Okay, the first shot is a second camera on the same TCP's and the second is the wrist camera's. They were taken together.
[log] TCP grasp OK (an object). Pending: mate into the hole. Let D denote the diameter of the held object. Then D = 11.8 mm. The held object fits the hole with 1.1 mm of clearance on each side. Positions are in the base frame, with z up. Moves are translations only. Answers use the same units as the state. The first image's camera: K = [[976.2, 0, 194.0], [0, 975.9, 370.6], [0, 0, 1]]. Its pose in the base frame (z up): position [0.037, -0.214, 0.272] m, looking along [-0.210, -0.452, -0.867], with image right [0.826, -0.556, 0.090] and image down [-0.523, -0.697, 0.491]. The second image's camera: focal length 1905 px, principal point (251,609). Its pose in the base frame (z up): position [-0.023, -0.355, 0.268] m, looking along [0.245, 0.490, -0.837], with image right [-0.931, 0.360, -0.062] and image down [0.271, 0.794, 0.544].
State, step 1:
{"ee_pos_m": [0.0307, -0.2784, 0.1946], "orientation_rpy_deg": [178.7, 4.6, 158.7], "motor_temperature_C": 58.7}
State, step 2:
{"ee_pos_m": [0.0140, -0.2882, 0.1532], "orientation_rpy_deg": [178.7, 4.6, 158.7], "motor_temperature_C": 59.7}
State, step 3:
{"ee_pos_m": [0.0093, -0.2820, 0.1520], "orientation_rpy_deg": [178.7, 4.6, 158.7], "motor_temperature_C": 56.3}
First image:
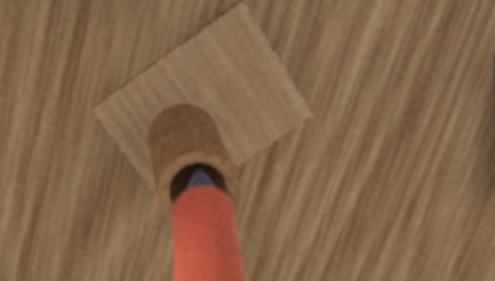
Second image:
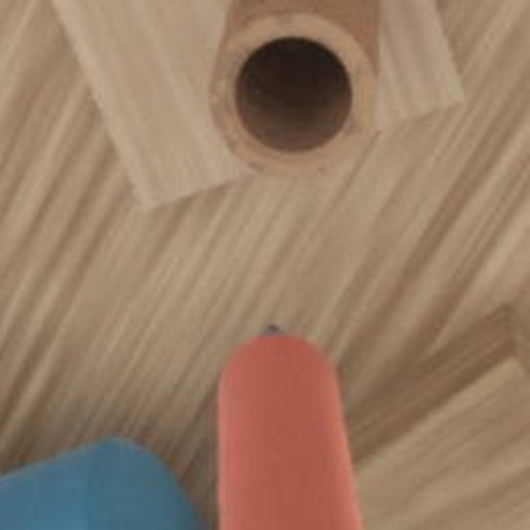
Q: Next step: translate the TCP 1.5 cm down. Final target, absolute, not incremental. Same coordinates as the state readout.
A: [0.0093, -0.2820, 0.1370]
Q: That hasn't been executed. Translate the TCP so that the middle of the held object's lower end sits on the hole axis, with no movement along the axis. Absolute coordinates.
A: [0.0031, -0.2963, 0.1520]
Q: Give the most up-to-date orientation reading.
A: [178.7, 4.6, 158.7]
